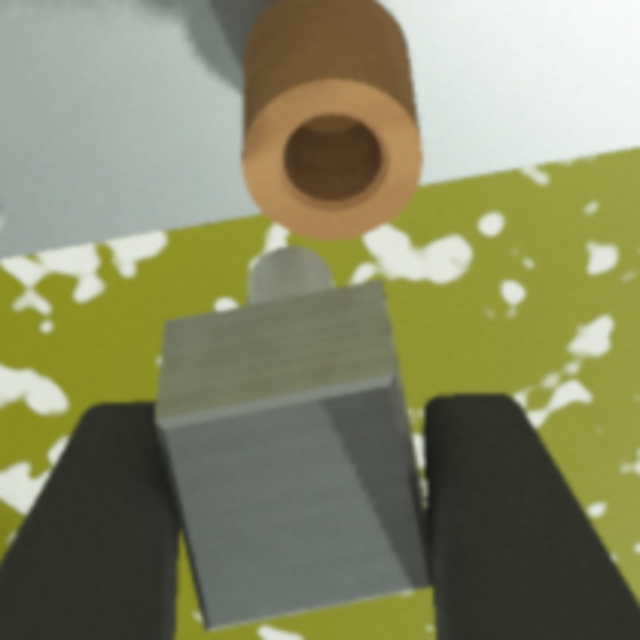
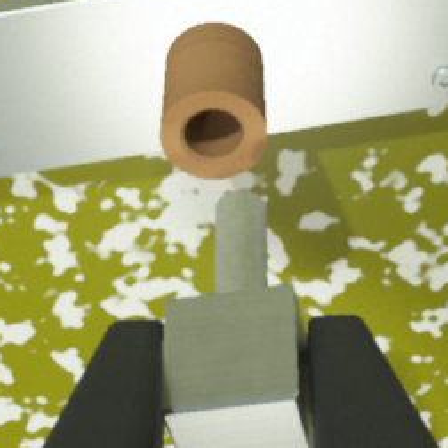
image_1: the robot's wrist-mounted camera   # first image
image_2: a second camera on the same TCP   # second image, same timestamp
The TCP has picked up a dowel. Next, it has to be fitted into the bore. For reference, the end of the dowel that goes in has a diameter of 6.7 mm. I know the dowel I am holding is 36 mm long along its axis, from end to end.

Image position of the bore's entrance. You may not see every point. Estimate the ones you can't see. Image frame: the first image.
(332, 161)
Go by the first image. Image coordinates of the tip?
(290, 282)
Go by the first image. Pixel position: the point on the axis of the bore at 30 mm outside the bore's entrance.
(343, 356)
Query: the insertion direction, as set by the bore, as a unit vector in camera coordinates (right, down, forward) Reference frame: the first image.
[-0.05, -0.41, 0.91]
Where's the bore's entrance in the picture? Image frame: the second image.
(213, 136)
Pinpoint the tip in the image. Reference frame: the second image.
(240, 204)
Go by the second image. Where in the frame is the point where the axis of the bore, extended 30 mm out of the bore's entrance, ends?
(211, 275)
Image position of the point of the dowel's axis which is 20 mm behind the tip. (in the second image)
(241, 326)
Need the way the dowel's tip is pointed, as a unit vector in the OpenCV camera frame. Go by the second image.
[-0.03, -0.66, 0.75]
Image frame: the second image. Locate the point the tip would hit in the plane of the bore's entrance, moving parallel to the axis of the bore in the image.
(239, 128)
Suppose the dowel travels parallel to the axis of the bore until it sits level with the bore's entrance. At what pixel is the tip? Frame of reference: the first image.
(288, 175)
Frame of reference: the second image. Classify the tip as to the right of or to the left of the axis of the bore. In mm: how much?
4 mm right
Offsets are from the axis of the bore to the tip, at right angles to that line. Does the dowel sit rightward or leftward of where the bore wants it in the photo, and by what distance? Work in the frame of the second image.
Rightward, 4 mm
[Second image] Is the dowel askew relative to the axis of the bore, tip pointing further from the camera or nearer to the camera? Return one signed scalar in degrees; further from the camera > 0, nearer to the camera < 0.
-9
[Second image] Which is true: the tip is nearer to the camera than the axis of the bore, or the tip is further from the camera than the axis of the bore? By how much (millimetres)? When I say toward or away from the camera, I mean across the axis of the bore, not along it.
1 mm nearer
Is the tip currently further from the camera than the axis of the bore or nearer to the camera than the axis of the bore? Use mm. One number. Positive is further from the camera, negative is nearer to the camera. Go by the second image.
-1
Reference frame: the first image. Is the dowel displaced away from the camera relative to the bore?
Yes
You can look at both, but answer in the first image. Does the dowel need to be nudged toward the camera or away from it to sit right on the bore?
Toward it
